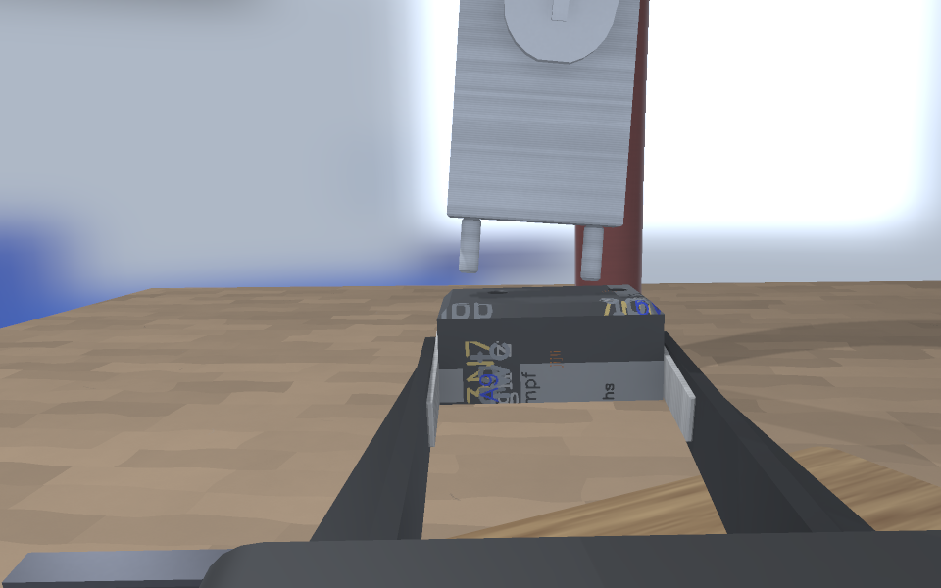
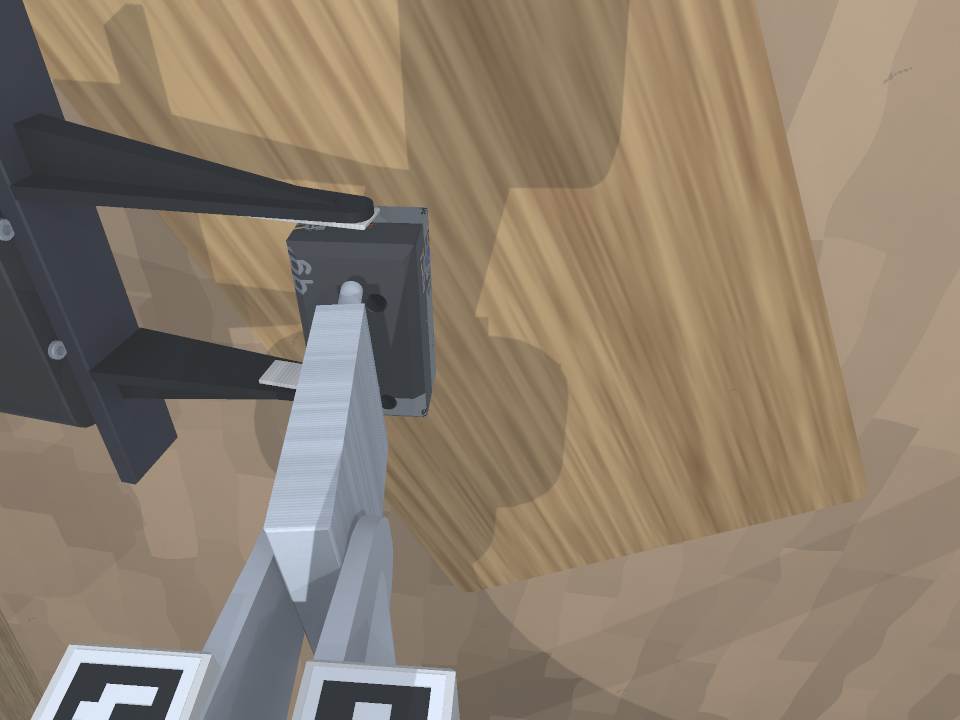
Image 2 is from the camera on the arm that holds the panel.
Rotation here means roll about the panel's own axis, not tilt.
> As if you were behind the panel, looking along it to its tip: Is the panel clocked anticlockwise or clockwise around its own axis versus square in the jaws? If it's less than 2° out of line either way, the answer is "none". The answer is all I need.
none

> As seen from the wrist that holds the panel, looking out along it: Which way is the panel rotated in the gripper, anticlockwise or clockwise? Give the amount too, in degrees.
0.9° anticlockwise
